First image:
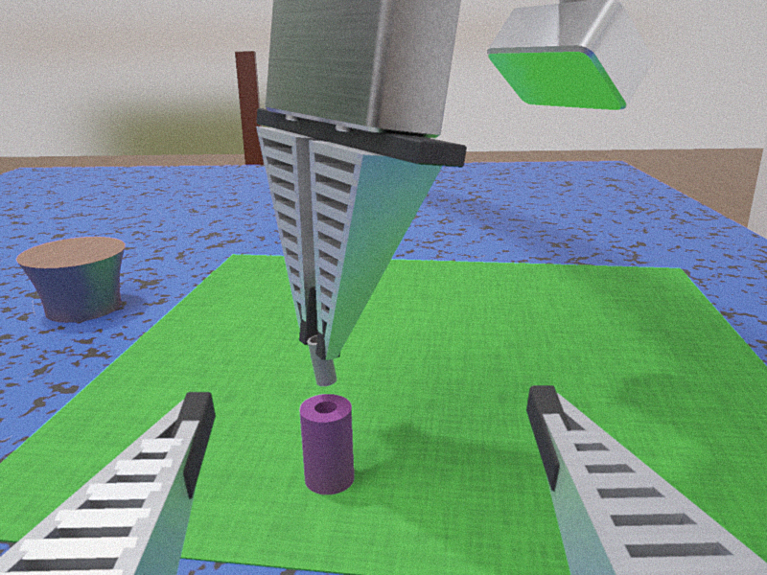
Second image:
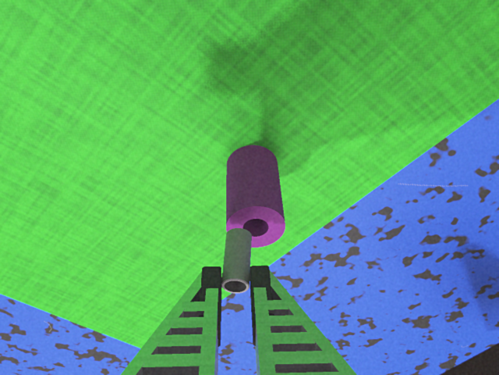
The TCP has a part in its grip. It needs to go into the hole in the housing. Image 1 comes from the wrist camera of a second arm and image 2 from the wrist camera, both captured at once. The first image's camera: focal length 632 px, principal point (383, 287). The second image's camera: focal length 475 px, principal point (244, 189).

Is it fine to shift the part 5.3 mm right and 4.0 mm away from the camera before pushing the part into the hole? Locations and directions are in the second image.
No. Swing the part's rear end 4.5° right and 6.2° toward the camera, pivoting on its tip. Then make that move, and guide it straight in.
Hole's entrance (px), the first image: (325, 407)
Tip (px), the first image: (326, 381)
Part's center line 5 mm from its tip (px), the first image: (324, 369)
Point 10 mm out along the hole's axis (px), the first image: (324, 382)
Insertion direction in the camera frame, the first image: [0.01, 0.93, 0.37]
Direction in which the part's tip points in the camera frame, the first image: [0.15, 0.92, 0.36]
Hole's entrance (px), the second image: (255, 227)
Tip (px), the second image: (238, 236)
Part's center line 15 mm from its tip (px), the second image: (235, 279)
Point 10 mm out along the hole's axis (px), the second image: (257, 252)
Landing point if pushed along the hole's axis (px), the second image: (238, 219)
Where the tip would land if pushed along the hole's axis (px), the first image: (327, 397)
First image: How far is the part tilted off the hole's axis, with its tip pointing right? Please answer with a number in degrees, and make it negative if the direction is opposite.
7.6
